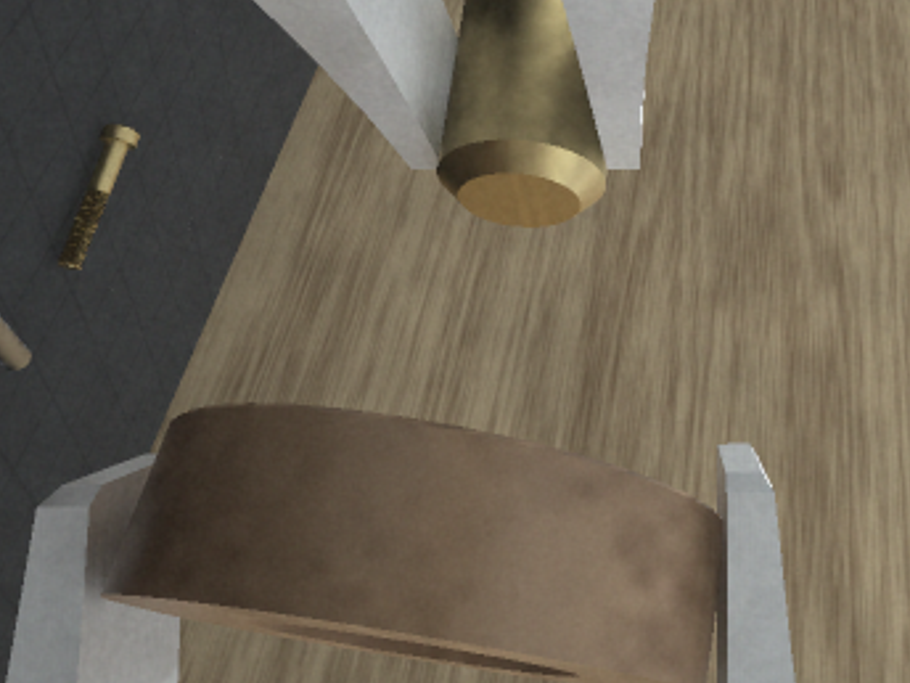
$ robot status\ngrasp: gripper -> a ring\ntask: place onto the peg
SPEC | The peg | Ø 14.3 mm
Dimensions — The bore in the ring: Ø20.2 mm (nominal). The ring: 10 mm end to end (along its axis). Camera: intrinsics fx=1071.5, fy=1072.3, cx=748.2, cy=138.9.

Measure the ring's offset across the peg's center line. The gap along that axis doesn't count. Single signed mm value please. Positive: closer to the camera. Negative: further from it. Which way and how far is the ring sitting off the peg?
9
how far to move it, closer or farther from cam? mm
farther, 9 mm
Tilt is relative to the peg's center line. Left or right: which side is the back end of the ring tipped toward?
Left
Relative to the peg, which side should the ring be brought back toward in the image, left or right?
Right
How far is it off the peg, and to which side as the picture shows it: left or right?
2 mm to the left
